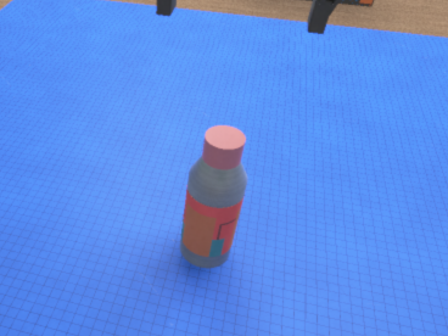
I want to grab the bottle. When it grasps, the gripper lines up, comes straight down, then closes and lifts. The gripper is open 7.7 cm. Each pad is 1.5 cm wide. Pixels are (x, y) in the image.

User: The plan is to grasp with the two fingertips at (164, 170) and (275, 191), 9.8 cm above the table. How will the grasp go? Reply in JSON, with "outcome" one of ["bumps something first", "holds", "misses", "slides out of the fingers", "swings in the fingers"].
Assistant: {"outcome": "slides out of the fingers"}
